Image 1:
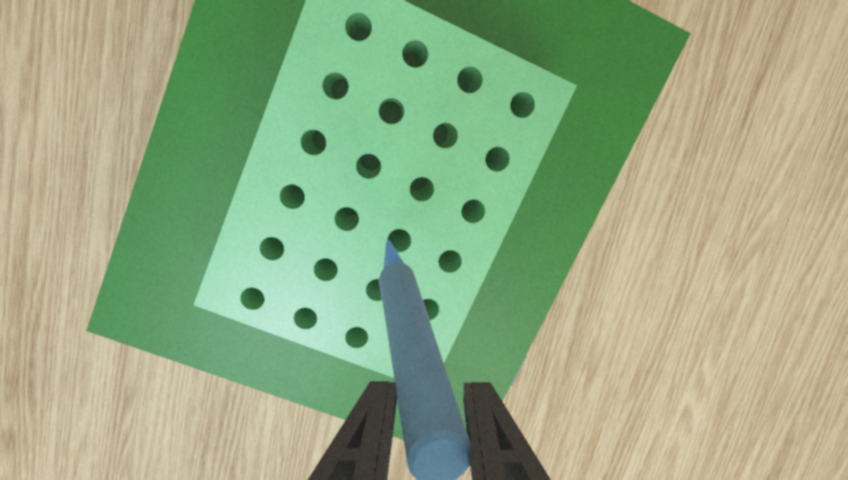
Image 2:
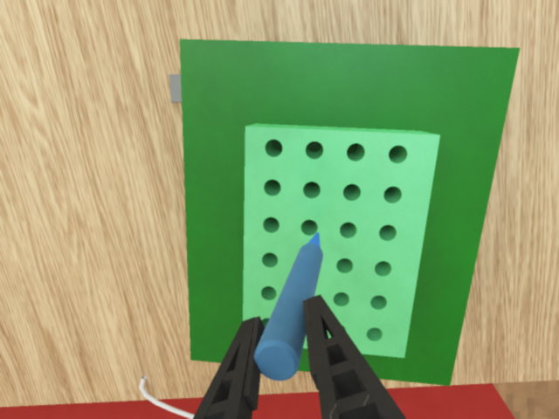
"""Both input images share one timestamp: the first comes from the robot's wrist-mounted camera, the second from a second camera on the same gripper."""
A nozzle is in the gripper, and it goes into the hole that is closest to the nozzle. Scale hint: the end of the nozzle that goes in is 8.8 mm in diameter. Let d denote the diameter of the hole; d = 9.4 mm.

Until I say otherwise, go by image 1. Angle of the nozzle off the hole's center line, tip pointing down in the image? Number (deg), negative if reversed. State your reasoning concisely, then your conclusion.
Tip at (388, 242)
50 mm back along its center line: (402, 302)
If it were straight, that would be at (389, 286)
The difference has a component of 16.4 px down in the image
At about 3.55 px/mm, that's 16.4 / 3.55 = 4.6 mm
Its rear end leans asin(4.6 / 50) = 5° that way, so its tip points up in the image
So: -5

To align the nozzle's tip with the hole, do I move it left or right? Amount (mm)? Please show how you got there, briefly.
Tip at (388, 242), hole at (399, 240)
Gap along the axis ≈ 9.9 mm
Pushed straight in, it lands at (388, 236)
Its miss has a component of 11.2 px left
Scale that way ≈ 2.64 px/mm
Offset = 11.2 / 2.64 = 4.2 mm
So: right, 4.2 mm

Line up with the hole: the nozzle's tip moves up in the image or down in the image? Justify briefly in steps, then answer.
Tip at (388, 242), hole at (399, 240)
Gap along the axis ≈ 9.9 mm
Pushed straight in, it lands at (388, 236)
Its miss has a component of 4.2 px up in the image
Scale that way ≈ 2.57 px/mm
Offset = 4.2 / 2.57 = 1.6 mm
So: down

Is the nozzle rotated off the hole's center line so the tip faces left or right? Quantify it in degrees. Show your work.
Tip at (388, 242)
50 mm back along its center line: (402, 302)
If it were straight, that would be at (389, 286)
The difference has a component of 12.9 px right
At about 3.74 px/mm, that's 12.9 / 3.74 = 3.4 mm
Its rear end leans asin(3.4 / 50) = 4° that way, so its tip points left
So: left, 4°

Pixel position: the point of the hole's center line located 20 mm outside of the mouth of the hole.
(400, 254)

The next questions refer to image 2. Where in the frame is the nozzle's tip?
(317, 233)

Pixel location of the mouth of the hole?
(309, 227)

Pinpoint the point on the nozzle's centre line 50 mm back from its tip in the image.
(306, 268)

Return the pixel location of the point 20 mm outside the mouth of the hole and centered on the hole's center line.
(308, 240)

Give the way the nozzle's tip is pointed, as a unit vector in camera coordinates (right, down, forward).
[0.19, -0.21, 0.96]

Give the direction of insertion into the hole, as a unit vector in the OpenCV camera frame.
[0.09, -0.27, 0.96]

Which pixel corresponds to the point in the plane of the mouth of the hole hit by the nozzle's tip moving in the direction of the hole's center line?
(317, 227)

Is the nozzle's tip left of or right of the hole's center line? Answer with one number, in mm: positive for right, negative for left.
4.5

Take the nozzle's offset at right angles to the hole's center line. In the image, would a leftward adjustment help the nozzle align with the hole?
Yes
